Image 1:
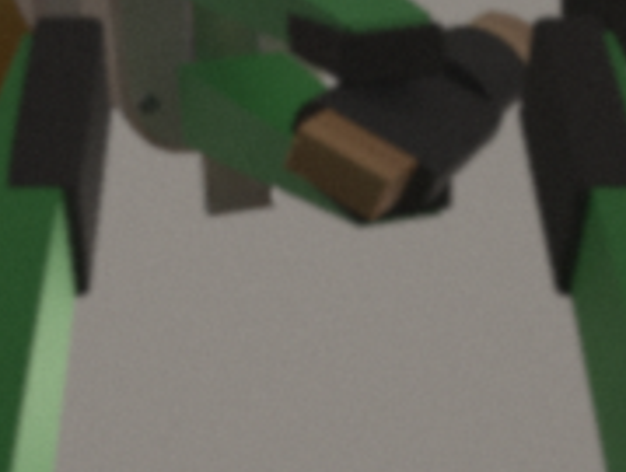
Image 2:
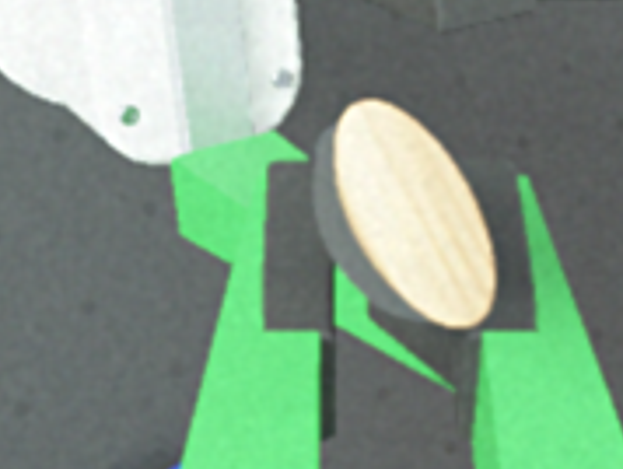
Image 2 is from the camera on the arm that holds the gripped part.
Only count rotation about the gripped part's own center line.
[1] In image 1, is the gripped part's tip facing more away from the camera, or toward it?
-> toward

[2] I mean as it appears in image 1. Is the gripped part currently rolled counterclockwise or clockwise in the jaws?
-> clockwise
